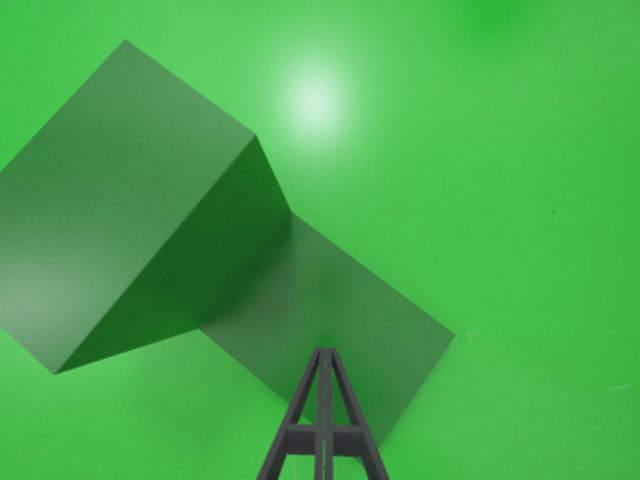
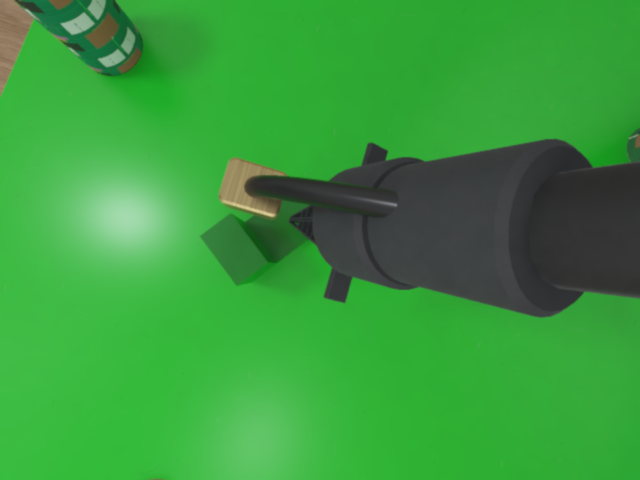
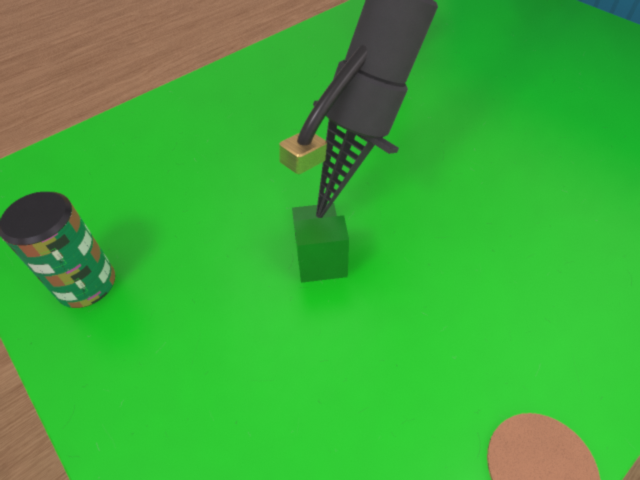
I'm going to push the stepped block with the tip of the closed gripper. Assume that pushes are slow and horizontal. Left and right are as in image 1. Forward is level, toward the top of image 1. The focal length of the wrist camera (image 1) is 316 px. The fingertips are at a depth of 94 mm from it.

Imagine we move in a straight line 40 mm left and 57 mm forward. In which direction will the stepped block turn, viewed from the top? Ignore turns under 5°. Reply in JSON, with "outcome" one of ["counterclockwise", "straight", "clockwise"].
{"outcome": "counterclockwise"}

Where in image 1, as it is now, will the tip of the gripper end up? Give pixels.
[202, 170]

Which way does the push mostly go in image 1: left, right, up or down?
up

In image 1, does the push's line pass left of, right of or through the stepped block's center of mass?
Right of it

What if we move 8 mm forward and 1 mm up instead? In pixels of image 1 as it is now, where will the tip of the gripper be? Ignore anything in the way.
[325, 325]

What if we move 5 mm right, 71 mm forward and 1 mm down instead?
[339, 131]

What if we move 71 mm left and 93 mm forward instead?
[120, 72]
